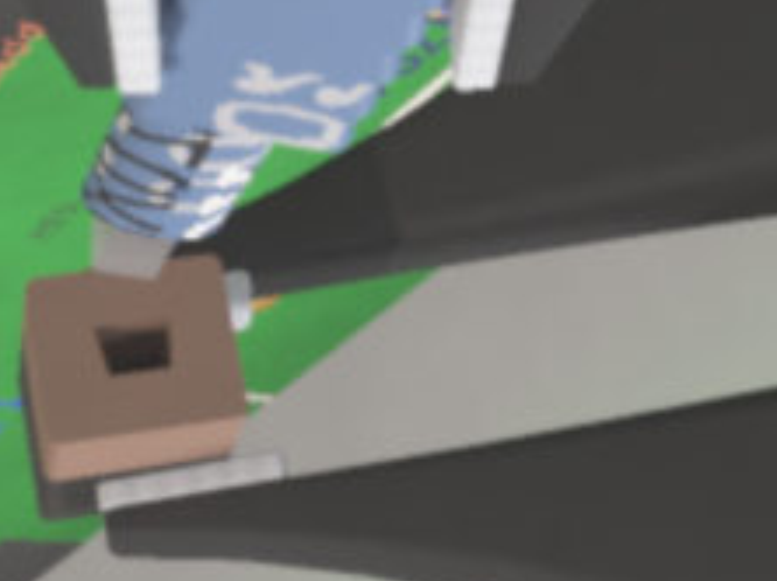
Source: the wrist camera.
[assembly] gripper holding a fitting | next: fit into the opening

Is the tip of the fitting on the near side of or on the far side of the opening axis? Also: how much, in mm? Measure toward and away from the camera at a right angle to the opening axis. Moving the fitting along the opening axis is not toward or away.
Far side, 2.1 mm

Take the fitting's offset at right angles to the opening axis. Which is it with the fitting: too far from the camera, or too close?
Too far from the camera, 2.1 mm.

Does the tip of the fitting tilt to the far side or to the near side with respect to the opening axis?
Near side

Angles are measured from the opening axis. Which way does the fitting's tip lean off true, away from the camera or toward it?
Toward

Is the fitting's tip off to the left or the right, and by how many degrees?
The left, 8°

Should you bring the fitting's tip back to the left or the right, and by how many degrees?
The right, 8°

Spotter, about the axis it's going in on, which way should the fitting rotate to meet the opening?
Counterclockwise

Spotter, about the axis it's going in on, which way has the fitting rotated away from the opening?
Clockwise

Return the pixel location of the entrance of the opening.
x=136, y=347

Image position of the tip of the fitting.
x=125, y=253

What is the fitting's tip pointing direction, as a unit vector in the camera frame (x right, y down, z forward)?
[-0.25, 0.41, 0.88]

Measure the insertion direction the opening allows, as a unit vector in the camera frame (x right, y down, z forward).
[-0.11, 0.40, 0.91]

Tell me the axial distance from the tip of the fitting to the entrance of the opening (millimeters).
13.7 mm

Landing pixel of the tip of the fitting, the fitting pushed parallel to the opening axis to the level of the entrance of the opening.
x=113, y=317

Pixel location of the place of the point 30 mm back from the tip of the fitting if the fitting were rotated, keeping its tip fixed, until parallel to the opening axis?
x=158, y=72

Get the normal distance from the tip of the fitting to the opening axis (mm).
3.0 mm
